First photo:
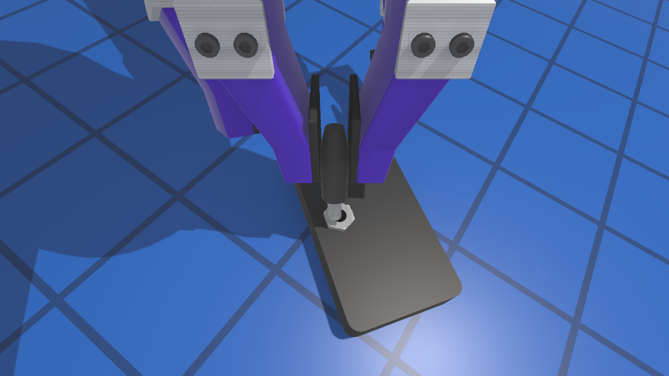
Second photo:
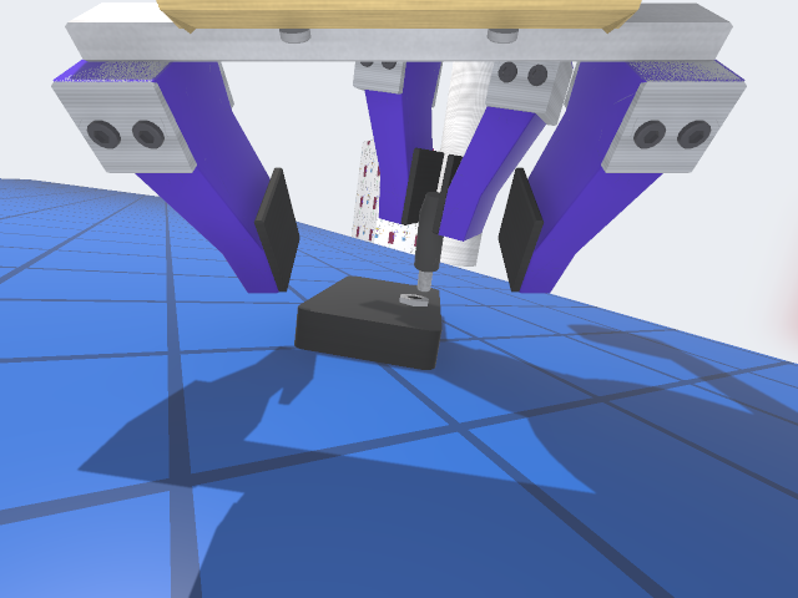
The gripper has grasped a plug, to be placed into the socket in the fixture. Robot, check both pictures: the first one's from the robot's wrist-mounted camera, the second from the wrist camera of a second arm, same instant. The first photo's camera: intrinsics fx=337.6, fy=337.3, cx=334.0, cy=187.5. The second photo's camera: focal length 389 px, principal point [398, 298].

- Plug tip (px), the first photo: [334, 217]
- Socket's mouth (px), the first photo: [339, 215]
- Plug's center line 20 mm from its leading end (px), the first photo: [334, 176]
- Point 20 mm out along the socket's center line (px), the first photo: [345, 190]
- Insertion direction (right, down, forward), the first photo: [-0.10, 0.52, 0.85]
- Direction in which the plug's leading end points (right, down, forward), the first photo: [0.00, 0.79, 0.61]
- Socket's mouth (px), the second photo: [414, 297]
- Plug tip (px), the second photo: [423, 289]
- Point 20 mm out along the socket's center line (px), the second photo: [422, 248]
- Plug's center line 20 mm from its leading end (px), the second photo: [429, 245]
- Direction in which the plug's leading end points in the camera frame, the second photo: [-0.07, 0.83, 0.55]
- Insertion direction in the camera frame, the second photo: [-0.14, 0.97, 0.20]
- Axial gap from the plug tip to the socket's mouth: 3 mm
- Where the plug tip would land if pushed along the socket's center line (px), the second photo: [422, 298]
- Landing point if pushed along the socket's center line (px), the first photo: [333, 221]
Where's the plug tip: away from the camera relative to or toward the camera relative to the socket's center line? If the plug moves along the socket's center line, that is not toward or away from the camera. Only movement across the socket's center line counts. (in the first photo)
Toward
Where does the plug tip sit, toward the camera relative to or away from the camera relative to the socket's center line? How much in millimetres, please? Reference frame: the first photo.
3 mm toward
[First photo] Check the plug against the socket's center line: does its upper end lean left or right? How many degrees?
10° left
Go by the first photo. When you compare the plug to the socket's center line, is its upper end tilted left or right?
Left
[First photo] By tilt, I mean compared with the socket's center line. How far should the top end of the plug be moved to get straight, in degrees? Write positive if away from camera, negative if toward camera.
-19°
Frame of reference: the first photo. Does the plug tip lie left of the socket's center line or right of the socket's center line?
Left
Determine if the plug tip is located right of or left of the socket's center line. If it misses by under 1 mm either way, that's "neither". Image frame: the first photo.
Left
